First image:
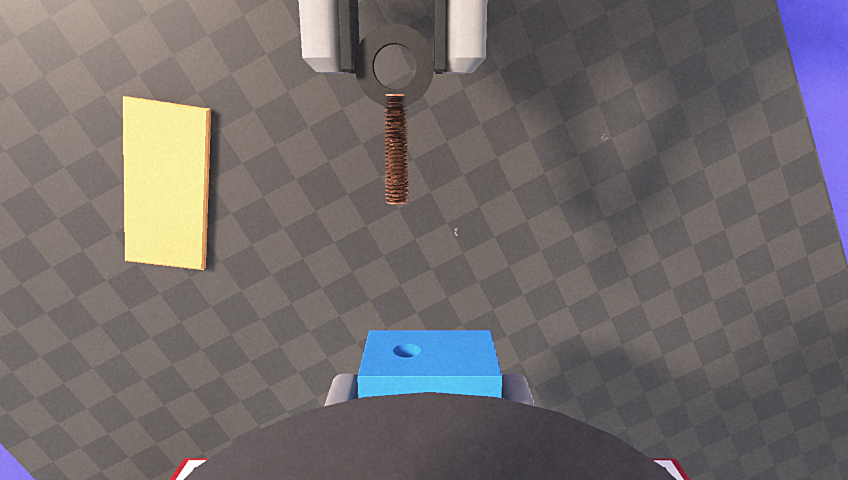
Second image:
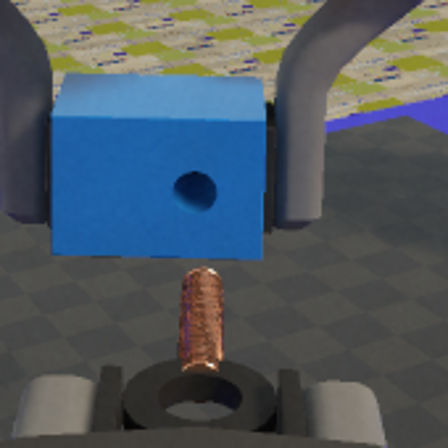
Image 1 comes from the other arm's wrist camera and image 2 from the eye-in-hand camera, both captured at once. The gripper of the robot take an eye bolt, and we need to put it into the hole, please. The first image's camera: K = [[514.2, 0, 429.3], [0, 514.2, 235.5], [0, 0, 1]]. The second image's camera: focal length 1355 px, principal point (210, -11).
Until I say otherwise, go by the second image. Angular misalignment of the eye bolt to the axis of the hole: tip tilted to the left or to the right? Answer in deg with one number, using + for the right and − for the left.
0
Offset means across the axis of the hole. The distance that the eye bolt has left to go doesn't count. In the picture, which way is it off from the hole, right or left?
right
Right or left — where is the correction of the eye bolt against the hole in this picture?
Left
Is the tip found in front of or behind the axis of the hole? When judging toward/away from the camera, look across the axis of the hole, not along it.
In front
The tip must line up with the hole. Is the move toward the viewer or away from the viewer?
Away
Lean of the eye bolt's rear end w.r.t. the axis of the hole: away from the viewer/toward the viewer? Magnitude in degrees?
0°
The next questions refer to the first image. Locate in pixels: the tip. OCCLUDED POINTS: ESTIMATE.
(397, 202)
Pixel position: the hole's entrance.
(406, 350)
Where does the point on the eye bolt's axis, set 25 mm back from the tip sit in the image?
(394, 42)
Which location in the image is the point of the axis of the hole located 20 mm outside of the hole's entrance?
(405, 248)
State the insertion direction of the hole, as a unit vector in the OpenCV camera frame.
[0.00, 0.96, 0.28]
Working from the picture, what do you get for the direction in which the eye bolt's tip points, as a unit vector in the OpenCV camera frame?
[0.00, 0.96, 0.28]
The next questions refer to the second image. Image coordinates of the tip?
(202, 285)
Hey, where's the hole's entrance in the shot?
(194, 192)
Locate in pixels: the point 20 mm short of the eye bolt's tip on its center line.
(199, 400)
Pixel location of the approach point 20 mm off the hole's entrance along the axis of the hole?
(191, 269)
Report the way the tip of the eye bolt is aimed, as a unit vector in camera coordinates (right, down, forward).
[0.00, -0.25, 0.97]
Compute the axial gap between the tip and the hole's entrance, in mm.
29 mm
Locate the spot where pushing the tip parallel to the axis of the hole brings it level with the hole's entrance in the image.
(205, 170)
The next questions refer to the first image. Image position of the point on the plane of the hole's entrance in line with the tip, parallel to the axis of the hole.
(400, 357)
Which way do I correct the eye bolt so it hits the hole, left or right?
right
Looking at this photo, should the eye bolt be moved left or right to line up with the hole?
It should be moved right.
